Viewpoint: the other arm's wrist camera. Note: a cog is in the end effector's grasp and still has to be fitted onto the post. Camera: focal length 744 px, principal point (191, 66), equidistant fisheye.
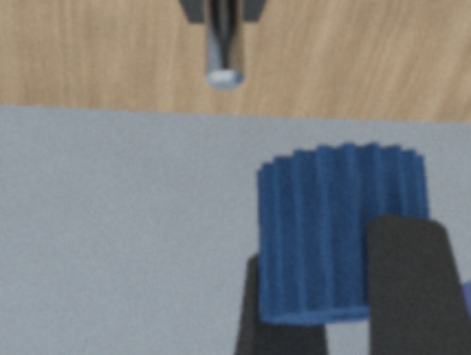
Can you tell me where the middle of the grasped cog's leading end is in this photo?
(340, 169)
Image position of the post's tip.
(225, 85)
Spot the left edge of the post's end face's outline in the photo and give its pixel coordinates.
(211, 86)
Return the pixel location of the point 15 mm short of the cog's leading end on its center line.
(346, 262)
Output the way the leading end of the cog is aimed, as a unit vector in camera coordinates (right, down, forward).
[0.00, -0.91, 0.42]
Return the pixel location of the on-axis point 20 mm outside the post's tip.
(228, 216)
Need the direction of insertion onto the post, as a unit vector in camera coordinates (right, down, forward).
[0.00, -0.91, 0.42]
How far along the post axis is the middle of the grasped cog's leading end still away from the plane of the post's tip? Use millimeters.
10.4 mm
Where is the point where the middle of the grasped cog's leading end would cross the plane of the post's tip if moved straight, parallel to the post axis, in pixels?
(336, 108)
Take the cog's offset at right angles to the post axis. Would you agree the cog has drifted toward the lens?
No
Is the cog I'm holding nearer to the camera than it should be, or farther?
It's farther than it should be.
